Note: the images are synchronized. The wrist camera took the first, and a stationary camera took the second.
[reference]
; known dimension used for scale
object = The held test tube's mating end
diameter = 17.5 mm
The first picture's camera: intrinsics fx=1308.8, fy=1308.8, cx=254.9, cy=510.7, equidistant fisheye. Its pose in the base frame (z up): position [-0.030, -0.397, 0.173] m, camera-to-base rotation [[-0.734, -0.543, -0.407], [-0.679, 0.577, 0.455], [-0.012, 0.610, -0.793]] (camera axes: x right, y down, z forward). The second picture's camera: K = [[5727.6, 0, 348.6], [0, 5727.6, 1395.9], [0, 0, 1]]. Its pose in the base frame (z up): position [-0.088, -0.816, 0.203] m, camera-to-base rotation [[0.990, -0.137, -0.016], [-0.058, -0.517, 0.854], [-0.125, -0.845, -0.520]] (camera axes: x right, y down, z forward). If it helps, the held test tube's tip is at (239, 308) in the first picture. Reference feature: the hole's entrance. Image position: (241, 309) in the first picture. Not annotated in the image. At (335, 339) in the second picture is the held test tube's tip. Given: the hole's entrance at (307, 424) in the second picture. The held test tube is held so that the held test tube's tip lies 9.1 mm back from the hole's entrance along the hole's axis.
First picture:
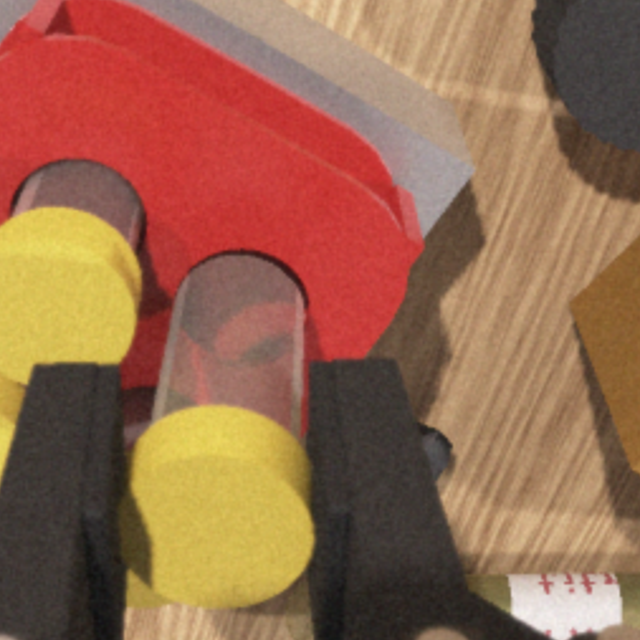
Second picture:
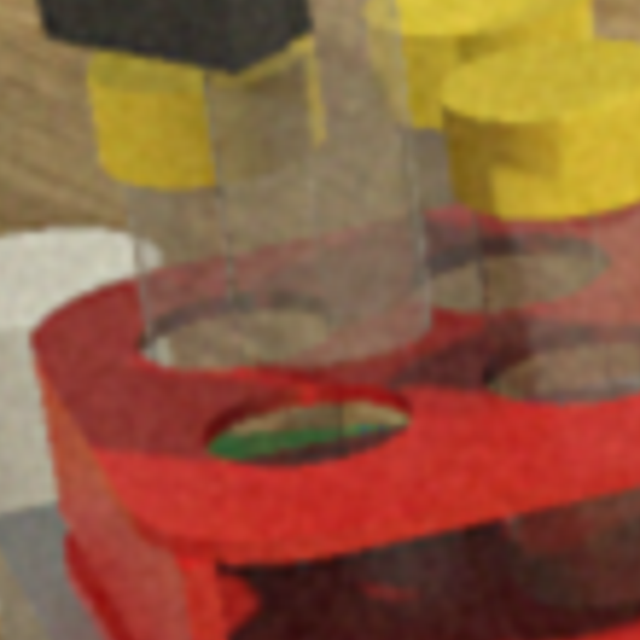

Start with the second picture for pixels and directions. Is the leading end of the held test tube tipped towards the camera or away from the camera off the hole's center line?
towards
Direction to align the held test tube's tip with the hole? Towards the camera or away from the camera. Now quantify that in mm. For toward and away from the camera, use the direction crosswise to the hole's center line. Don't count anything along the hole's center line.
3.7 mm away
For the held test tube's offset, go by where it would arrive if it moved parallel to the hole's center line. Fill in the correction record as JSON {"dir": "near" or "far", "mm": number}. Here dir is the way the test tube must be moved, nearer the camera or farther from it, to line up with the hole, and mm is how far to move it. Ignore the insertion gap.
{"dir": "far", "mm": 3.7}
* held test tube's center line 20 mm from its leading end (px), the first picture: (230, 390)
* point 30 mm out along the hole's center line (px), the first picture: (236, 426)
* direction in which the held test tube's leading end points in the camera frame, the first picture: [0.05, -0.62, 0.78]
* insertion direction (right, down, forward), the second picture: [0.13, 0.84, 0.52]
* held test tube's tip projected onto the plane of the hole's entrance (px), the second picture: (348, 434)
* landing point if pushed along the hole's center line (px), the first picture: (241, 278)
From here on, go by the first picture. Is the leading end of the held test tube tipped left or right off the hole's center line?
right
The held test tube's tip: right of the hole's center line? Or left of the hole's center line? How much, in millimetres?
0.3 mm left
